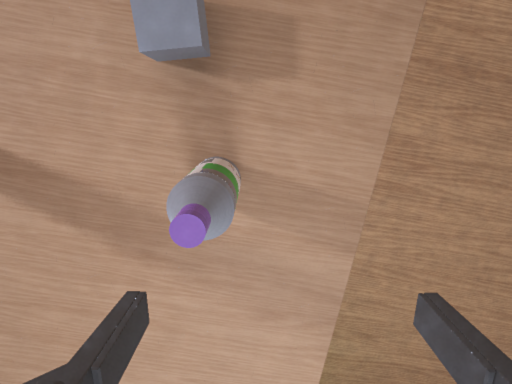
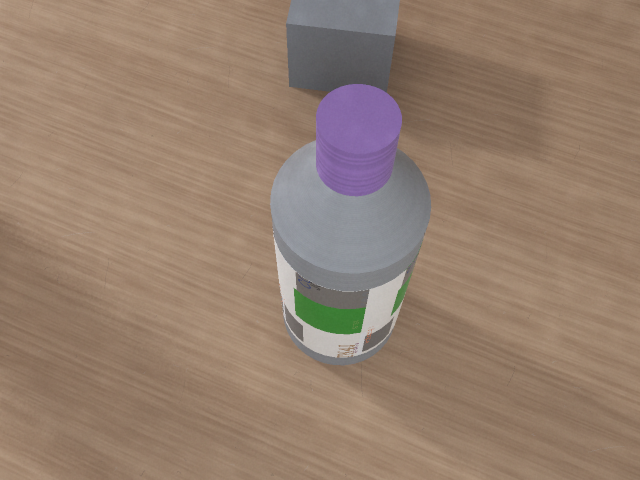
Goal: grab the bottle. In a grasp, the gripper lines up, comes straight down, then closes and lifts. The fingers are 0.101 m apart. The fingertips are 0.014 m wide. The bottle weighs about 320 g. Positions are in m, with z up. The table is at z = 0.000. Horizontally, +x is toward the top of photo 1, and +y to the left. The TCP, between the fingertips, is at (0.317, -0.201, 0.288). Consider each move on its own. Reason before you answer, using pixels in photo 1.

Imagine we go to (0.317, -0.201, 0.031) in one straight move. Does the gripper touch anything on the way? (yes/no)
Path of the gripper's tip: (281, 307) to (264, 173)
Height above the table: 0.288 m to 0.031 m
After 0.112 m, a finger hits the bottle at (199, 218).
Answer: yes

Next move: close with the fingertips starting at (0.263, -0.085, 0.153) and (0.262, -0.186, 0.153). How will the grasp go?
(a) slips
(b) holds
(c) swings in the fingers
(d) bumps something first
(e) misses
Open fingertips: (134, 261) and (250, 261)
Their height above the table: 0.153 m
Way in: clear.
Between the pads: nothing. They close 0.018 m to the side of it.
Answer: e

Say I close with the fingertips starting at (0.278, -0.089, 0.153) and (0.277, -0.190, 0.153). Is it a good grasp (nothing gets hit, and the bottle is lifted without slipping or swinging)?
Open fingertips: (138, 245) and (254, 246)
Their height above the table: 0.153 m
Way in: clear.
Between the pads: nothing. They close 0.003 m to the side of it.
Answer: No

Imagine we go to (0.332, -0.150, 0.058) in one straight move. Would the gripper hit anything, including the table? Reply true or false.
Path of the gripper's tip: (281, 307) to (219, 165)
Height above the table: 0.288 m to 0.058 m
After 0.228 m, the body of the gripper hits the bottle at (187, 213).
Answer: true

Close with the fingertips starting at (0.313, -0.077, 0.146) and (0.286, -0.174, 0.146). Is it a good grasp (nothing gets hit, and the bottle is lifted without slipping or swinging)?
Open fingertips: (123, 204) and (237, 233)
Their height above the table: 0.146 m
Way in: clear.
The fingers overlap it by 0.030 m from their tips.
Width at the pads: 0.034 m
Once gripped, the pads press on it about 20° from head-on.
Weight: about 320 g
Center of mass: (208, 194), 0.005 m horizontally from the middle of where it's gripped
The pads can hold that.
Answer: Yes.
